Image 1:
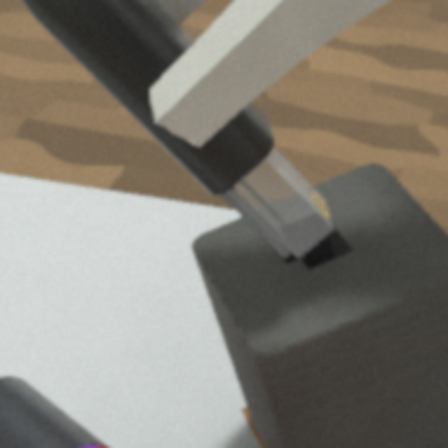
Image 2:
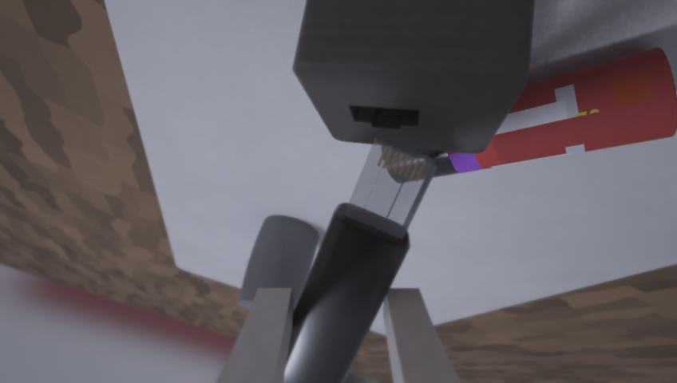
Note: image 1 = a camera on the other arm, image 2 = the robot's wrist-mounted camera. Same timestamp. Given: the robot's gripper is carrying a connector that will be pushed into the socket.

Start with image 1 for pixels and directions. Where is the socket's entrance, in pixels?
[315, 239]

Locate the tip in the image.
[312, 229]

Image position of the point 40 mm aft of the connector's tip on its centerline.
[120, 33]

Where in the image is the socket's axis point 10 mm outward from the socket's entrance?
[301, 186]

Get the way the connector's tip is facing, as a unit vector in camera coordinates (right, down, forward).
[0.70, 0.66, 0.27]

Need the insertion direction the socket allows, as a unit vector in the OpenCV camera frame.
[0.31, 0.75, 0.58]

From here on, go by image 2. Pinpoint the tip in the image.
[405, 149]

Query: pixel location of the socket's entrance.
[384, 116]

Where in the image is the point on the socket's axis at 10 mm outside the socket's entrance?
[376, 169]

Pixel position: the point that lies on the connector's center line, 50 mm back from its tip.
[312, 359]

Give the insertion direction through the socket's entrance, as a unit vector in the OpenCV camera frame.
[0.16, -0.97, 0.17]

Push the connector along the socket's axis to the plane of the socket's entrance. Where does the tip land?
[409, 120]

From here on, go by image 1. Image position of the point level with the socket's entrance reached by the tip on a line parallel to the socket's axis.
[320, 257]

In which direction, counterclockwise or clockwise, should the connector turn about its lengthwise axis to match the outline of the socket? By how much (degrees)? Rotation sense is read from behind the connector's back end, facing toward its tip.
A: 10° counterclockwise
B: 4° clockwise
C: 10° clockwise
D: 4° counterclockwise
A

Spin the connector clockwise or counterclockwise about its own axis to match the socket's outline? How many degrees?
Counterclockwise, 10°

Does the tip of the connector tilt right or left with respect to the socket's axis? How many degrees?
Right, 27°

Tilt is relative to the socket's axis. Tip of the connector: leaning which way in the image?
Right

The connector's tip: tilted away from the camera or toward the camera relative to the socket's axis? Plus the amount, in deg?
Toward, 13°

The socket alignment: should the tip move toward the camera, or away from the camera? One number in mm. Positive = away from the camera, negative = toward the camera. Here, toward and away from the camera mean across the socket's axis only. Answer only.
5

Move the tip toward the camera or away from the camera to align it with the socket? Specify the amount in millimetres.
Away, 5 mm
